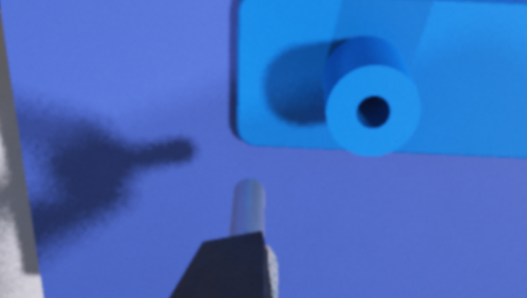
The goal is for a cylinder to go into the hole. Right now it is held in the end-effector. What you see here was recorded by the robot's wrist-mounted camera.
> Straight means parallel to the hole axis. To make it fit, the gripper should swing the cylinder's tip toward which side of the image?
Right
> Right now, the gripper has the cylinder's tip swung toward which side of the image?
Left
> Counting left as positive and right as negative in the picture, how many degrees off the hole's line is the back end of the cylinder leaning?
-2°
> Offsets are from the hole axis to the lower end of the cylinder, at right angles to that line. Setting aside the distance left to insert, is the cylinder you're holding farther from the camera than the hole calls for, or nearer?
Farther
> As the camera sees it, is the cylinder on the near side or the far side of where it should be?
the far side
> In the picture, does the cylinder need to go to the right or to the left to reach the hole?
It needs to go to the right.
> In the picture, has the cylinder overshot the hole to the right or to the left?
It has overshot to the left.
